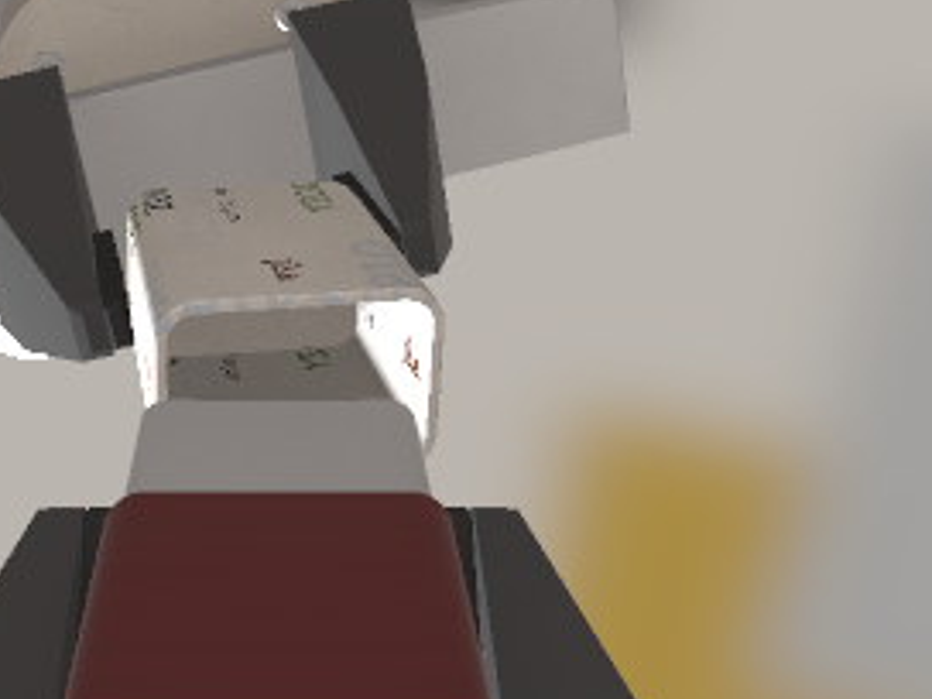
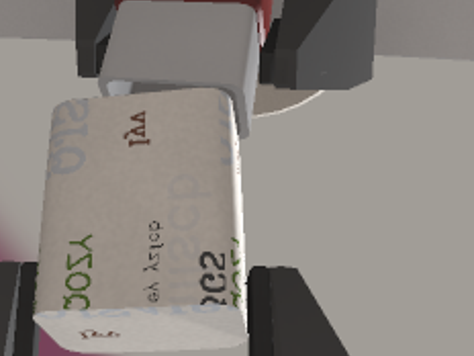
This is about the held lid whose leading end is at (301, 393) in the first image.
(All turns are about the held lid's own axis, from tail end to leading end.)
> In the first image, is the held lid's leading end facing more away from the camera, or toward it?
toward
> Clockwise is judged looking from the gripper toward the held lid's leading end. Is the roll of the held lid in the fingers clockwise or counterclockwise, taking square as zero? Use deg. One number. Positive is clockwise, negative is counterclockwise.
-11
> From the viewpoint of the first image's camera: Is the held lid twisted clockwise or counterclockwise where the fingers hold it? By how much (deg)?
clockwise, 11°
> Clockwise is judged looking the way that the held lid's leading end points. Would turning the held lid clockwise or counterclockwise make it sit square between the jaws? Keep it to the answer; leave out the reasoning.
clockwise
